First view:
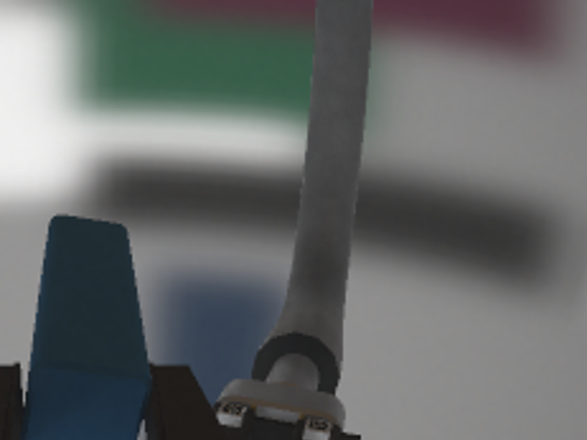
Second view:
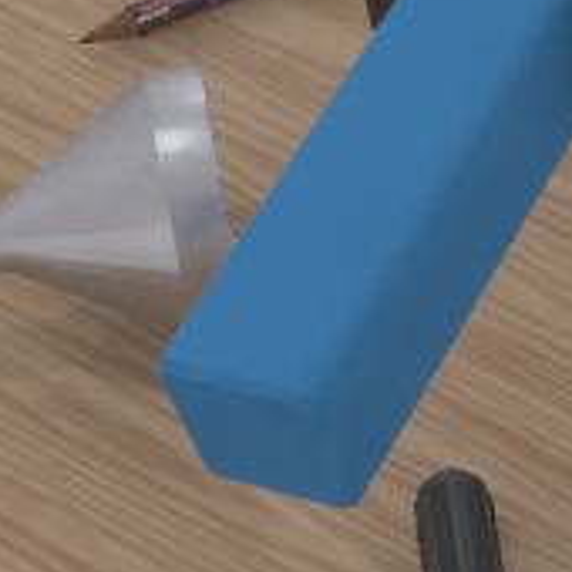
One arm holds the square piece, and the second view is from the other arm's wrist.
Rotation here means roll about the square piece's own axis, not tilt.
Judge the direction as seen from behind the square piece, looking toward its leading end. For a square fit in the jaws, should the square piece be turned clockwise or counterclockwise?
Counterclockwise
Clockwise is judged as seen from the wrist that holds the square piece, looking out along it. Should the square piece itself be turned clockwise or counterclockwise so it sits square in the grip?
Counterclockwise
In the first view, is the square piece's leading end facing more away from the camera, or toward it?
Away
